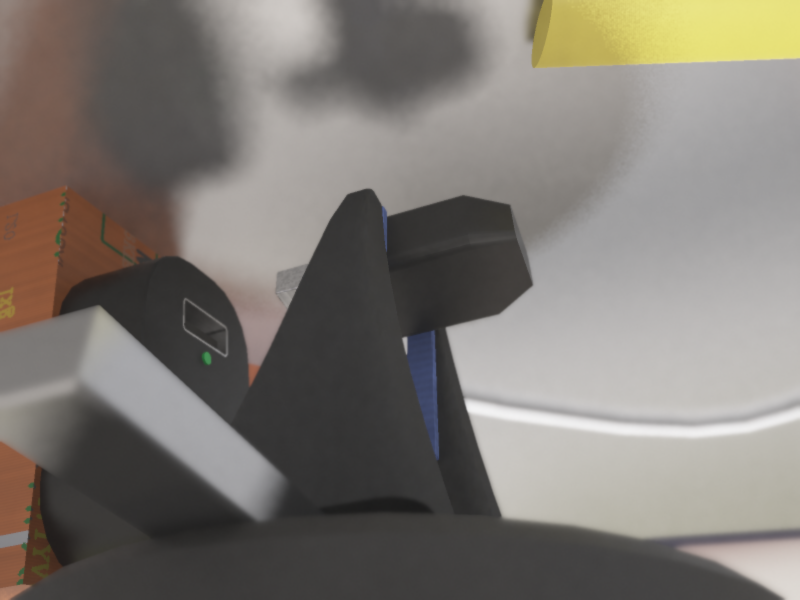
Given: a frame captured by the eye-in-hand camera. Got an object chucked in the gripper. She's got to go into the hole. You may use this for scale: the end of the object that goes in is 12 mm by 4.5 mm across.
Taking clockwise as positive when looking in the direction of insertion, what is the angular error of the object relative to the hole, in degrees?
13°
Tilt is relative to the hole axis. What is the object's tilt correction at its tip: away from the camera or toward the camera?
The tip needs 2° away from the camera.
